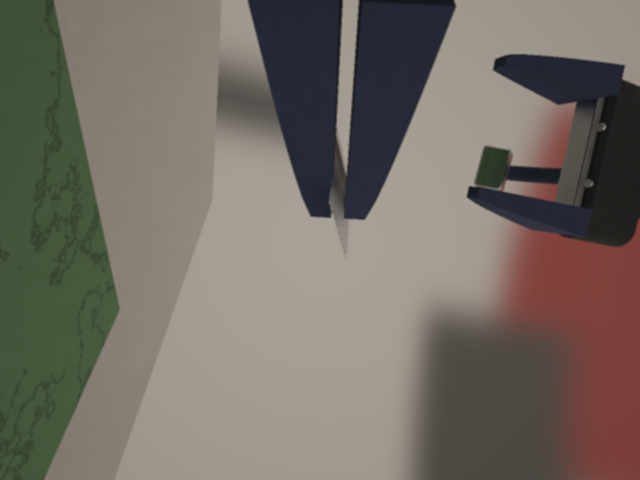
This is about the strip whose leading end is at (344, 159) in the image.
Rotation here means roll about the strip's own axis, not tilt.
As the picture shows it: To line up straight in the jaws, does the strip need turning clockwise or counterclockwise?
Clockwise
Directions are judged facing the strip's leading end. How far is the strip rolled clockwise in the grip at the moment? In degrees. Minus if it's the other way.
13.2
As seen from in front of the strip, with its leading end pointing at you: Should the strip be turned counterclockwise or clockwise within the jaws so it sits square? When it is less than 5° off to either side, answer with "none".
Counterclockwise
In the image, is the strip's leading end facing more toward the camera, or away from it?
Away
